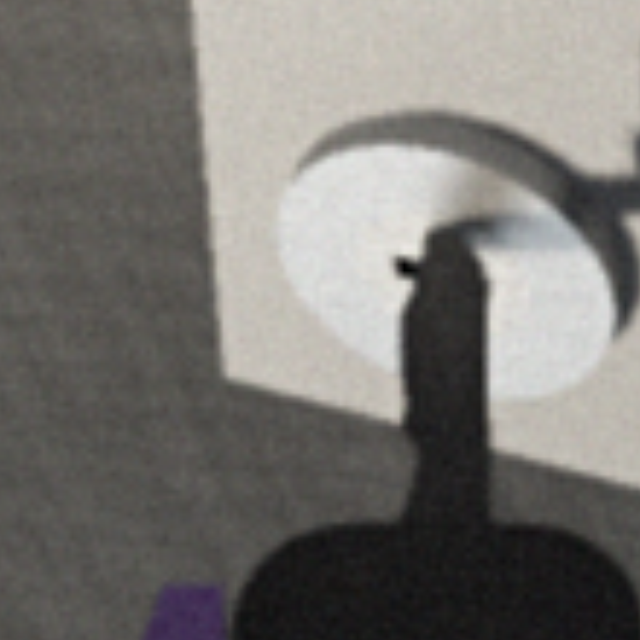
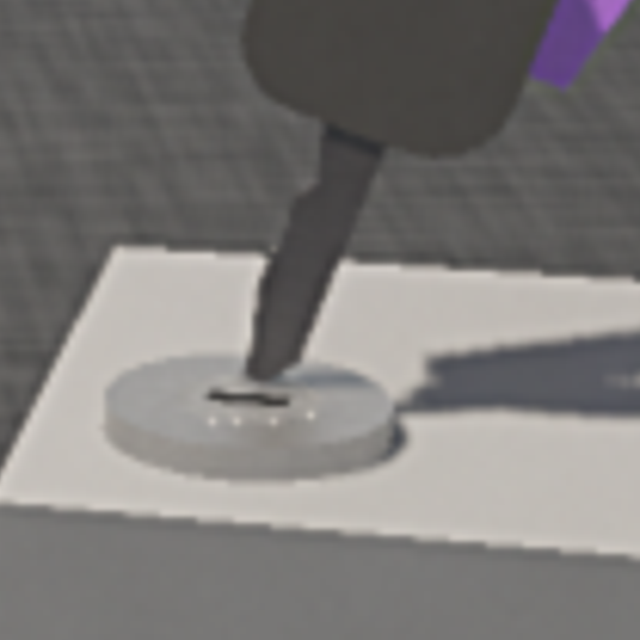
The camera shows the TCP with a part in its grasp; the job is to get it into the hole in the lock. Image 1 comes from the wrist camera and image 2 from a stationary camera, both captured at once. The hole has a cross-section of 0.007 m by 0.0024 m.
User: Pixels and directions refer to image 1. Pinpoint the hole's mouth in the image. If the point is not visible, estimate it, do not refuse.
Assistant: (442, 276)

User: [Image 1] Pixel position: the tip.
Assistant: (438, 240)

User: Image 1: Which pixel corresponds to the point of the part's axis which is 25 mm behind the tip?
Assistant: (438, 557)

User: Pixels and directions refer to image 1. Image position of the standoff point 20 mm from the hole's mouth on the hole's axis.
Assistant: (344, 523)

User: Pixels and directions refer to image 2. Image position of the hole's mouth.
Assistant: (248, 399)

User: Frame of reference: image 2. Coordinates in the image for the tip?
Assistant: (253, 377)

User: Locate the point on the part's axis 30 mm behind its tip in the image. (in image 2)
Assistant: (379, 60)

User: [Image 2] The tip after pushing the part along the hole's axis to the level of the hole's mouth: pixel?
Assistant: (253, 383)

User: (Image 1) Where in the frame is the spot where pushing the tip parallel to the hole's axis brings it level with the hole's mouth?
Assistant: (440, 234)

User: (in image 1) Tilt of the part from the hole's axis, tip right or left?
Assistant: left

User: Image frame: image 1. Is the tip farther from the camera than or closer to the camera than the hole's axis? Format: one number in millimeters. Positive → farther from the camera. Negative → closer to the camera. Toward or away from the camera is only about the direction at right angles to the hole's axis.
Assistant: -4

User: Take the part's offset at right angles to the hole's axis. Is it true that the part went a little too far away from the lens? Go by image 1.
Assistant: No

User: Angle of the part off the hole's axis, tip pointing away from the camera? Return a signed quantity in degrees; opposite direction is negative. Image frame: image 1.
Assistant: 8

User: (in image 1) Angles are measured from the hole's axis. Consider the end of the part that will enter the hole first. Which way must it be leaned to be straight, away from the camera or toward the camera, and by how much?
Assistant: Toward the camera, 8°
